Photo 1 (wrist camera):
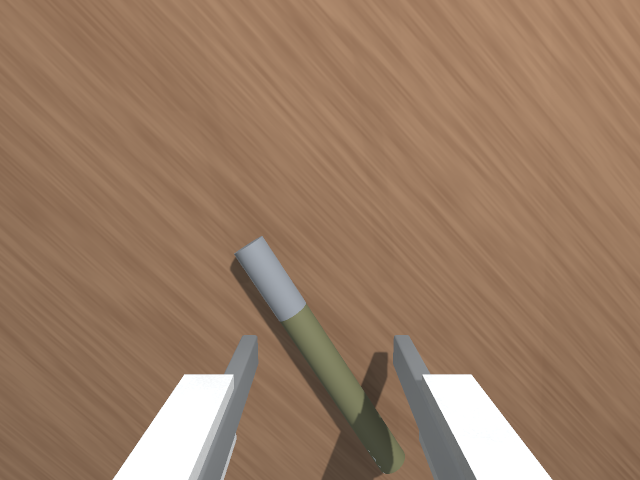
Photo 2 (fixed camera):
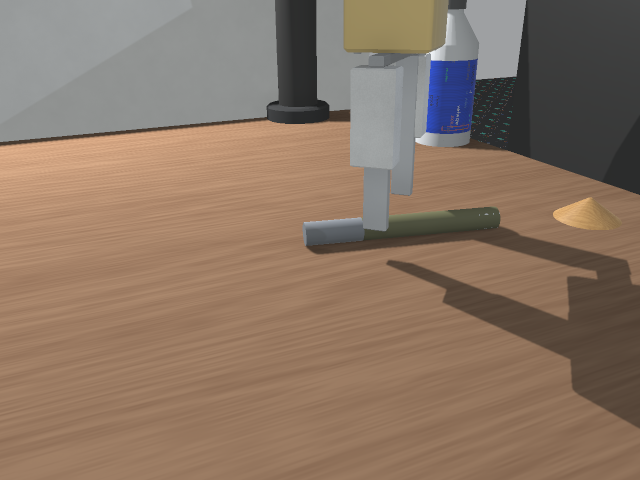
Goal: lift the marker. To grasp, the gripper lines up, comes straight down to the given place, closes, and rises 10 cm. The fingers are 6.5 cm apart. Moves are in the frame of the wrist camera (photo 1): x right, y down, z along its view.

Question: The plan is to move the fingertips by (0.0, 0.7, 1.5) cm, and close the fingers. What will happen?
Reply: It's held firmly, and lifts cleanly.

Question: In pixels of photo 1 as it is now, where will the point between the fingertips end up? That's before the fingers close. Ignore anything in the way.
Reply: (325, 355)

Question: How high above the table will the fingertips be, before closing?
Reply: 0.5 cm
